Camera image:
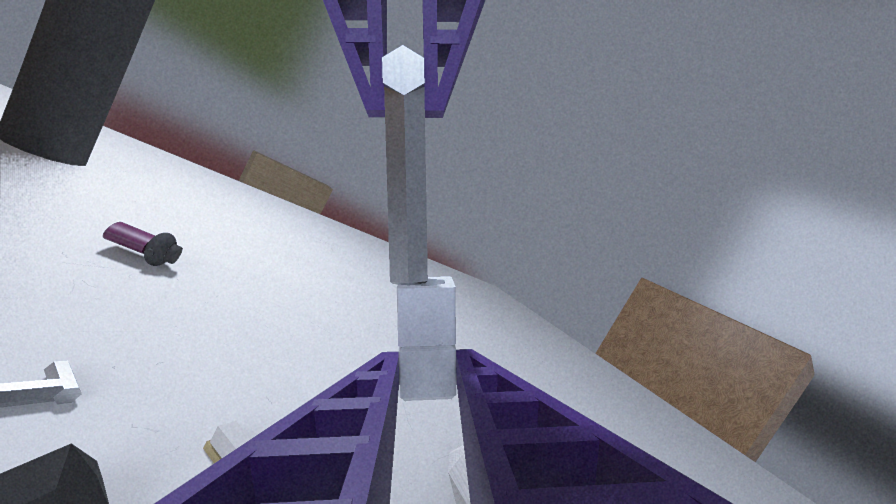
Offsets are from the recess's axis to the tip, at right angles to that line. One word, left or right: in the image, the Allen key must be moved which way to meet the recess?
right
